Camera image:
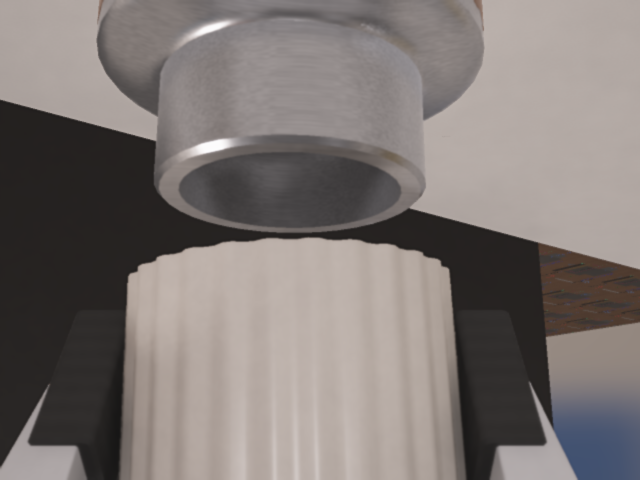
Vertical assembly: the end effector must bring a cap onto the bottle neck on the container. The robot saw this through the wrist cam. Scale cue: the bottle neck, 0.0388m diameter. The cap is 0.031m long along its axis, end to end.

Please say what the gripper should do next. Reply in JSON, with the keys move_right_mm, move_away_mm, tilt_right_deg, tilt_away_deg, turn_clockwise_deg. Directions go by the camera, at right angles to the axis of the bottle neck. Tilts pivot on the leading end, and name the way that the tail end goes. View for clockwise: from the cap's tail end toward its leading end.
{"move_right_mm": -0.1, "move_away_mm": -0.6, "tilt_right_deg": -2, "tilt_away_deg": 1, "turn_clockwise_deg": 0}

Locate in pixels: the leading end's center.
[290, 285]

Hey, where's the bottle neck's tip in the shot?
[290, 195]

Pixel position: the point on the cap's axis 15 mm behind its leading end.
[292, 394]

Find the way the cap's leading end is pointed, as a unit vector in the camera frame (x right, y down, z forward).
[-0.03, -0.95, 0.30]

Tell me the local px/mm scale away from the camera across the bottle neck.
2.3

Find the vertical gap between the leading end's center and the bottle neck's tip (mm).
13

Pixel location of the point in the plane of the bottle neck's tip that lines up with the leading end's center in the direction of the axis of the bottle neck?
[291, 196]
